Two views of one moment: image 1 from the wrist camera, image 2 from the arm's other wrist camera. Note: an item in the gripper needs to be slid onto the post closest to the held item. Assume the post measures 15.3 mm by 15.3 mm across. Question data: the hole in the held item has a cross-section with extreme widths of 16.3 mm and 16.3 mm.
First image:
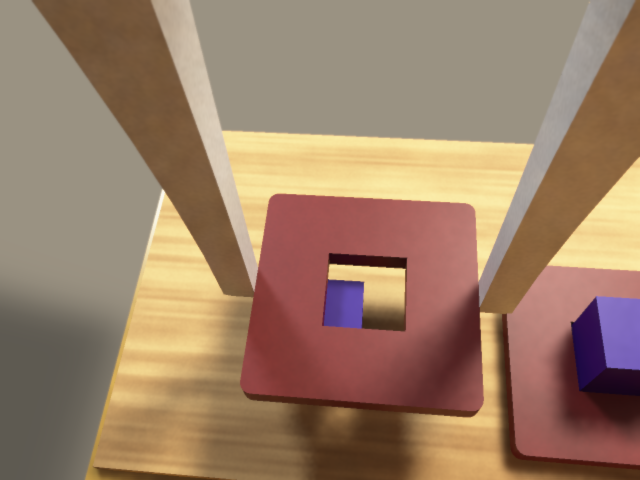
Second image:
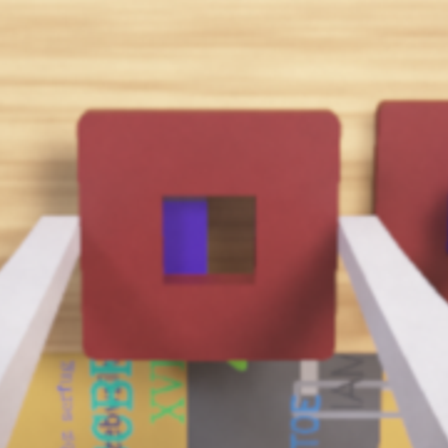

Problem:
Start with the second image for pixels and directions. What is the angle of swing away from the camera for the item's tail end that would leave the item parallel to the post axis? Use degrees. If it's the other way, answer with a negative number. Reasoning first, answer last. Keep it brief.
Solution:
Leading end at (209, 230)
10 mm back along its center line: (209, 250)
If it were straight, that would be at (209, 250)
The difference has a component of 0.0 px towards the camera
At about 5.65 px/mm, that's 0.0 / 5.65 = 0.0 mm
Its tail end leans asin(0.0 / 10) = 0° that way
=> 0
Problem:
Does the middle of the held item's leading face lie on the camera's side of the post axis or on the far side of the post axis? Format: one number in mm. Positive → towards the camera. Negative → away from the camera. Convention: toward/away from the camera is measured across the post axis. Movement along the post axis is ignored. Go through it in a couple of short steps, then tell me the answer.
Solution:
The second image: leading end at (209, 230), post at (164, 241)
The first image: leading end at (365, 301), post at (325, 312)
Let g be the gap along the axis, d the offset away from the second image's camera, and s the offset to the right in the second image
s ≈ 7.9 mm
In the second image it looks -3.0 mm out along the axis: 0.34 g + 0.94 d - 0.07 s = -3.0
In the first image it looks 1.6 mm out along the axis: 0.4 g - 0.89 d - 0.21 s = 1.6
Solving: g = 1.3 mm, d = -3.1 mm
=> 3.1
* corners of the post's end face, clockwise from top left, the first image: (293, 277), (364, 281), (360, 349), (285, 344)
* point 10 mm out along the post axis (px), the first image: (324, 291)
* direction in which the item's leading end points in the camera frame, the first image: [0.04, 0.50, 0.86]
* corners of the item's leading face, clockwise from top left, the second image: (80, 107), (338, 107), (331, 347), (86, 347)
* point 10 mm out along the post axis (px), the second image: (161, 261)
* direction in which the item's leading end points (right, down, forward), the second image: [0.00, -0.19, 0.98]
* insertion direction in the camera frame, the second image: [0.00, -0.19, 0.98]
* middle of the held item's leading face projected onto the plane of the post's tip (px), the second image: (209, 228)
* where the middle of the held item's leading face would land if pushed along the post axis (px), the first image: (365, 303)
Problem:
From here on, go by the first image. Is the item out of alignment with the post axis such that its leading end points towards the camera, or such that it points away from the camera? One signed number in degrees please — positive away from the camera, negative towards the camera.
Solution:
0
